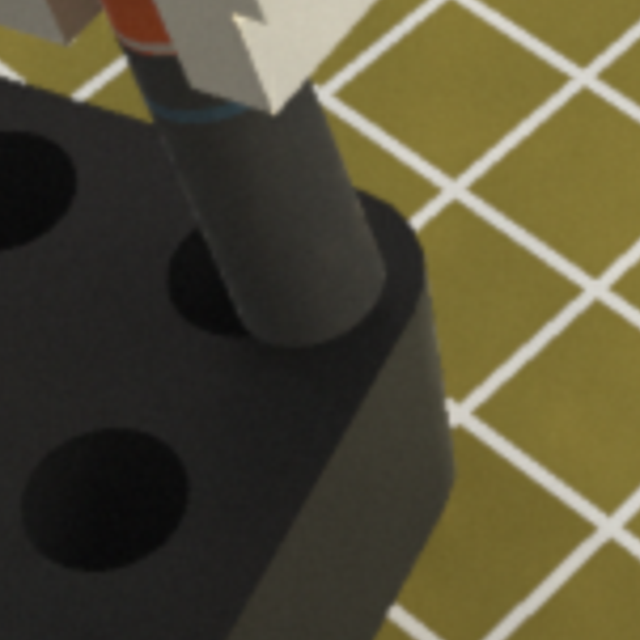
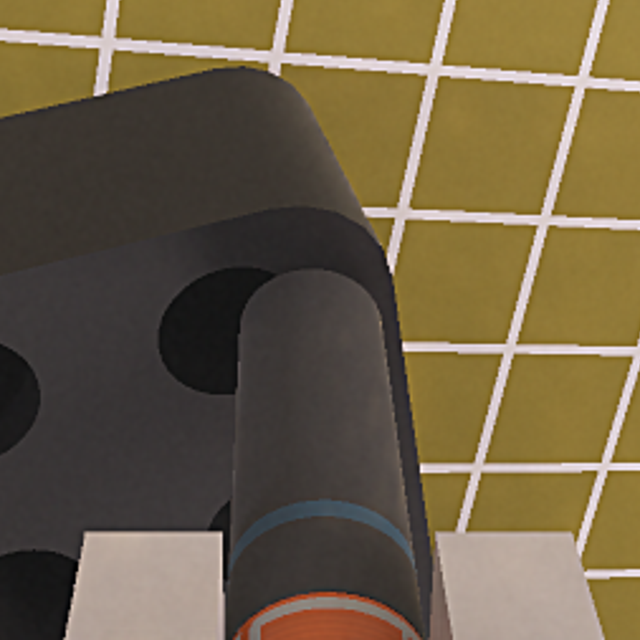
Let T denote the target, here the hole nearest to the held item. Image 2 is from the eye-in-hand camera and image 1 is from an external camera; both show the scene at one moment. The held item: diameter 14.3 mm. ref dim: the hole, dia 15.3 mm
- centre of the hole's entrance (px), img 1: (246, 271)
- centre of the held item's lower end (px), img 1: (312, 291)
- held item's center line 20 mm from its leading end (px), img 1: (251, 143)
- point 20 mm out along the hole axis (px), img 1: (216, 138)
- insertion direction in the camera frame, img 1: [0.05, 0.66, 0.75]
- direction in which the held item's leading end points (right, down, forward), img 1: [0.22, 0.72, 0.66]
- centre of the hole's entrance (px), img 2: (233, 332)
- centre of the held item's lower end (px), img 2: (310, 327)
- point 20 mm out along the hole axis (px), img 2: (272, 478)
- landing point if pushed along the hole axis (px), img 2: (307, 318)
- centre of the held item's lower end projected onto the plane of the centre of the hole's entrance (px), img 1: (314, 300)

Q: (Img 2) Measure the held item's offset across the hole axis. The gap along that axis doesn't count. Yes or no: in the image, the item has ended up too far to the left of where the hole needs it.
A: No

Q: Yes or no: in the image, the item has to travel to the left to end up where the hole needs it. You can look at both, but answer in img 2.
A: Yes

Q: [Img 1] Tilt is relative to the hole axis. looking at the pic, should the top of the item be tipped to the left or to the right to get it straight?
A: right

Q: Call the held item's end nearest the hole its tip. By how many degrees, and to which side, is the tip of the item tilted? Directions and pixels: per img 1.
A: 8° to the right
